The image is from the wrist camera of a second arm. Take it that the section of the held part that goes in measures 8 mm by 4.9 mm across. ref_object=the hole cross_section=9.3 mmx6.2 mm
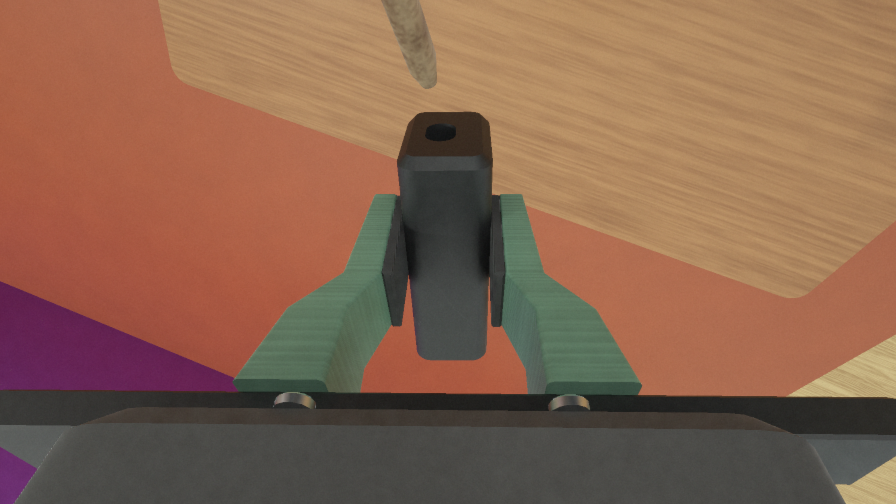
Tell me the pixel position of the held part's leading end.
[428, 79]
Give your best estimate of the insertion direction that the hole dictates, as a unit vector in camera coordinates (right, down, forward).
[0.01, 0.81, 0.59]
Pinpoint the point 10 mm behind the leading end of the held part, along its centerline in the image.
[412, 32]
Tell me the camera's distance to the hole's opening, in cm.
9.4 cm
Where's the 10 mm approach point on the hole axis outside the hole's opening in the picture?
[438, 82]
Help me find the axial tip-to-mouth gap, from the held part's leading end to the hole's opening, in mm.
11.4 mm
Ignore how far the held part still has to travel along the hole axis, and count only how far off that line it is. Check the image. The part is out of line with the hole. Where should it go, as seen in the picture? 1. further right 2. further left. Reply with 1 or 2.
1
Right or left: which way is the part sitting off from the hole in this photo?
left
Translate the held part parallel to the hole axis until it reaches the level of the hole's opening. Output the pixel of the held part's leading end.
[432, 138]
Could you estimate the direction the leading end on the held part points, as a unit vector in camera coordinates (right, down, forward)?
[0.22, 0.46, 0.86]
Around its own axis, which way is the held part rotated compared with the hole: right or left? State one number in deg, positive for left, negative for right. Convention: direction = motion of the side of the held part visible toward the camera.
-2.3
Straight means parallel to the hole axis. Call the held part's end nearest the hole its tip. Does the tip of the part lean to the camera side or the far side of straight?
It leans to the far side, by 24.9°.
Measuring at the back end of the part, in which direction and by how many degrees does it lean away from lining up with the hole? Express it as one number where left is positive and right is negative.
+13.2°
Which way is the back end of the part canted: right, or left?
It's canted left.
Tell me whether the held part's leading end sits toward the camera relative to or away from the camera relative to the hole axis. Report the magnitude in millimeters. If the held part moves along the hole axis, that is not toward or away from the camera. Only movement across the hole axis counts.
Toward, 3.0 mm
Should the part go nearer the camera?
No
